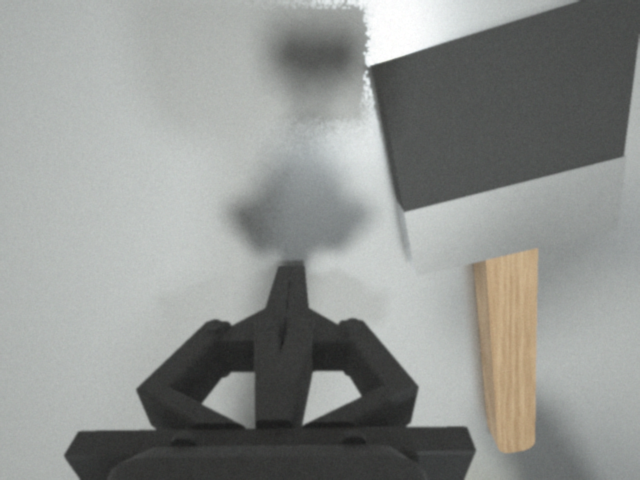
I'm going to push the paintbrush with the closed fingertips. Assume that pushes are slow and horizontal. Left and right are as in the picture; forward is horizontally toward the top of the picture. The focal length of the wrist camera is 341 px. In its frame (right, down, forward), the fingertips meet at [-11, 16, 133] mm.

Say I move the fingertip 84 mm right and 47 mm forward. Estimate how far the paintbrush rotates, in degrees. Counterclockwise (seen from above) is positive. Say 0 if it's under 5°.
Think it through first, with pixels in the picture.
The push goes from [292, 280] to [540, 160].
In the picture, it goes mostly right.
The center of mass is at [503, 238].
The push's line passes above the center of mass.
Pushing right, above the center of mass, turns it clockwise.
Answer: -27

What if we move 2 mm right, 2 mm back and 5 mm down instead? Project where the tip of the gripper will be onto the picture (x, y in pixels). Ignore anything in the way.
[299, 277]
